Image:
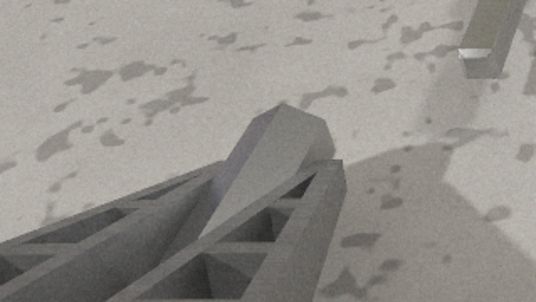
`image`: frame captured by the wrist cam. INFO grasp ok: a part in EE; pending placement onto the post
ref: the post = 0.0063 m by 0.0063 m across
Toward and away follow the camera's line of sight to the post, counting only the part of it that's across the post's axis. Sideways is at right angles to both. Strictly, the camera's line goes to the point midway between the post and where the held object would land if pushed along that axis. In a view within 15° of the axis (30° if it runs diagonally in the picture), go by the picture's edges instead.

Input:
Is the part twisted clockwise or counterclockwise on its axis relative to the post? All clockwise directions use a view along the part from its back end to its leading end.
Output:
Counterclockwise

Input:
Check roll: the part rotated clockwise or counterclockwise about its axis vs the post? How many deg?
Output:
Counterclockwise, 27.6°

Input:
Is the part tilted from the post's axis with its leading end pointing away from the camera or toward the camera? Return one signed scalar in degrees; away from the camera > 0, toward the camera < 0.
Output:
0.0
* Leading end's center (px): [295, 133]
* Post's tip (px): [477, 67]
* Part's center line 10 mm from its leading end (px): [270, 177]
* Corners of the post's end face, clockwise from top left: [459, 55], [489, 54], [495, 79], [465, 80]
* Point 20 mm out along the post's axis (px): [448, 144]
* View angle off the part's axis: 46.8°
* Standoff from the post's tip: 18.5 mm
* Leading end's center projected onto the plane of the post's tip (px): [336, 64]
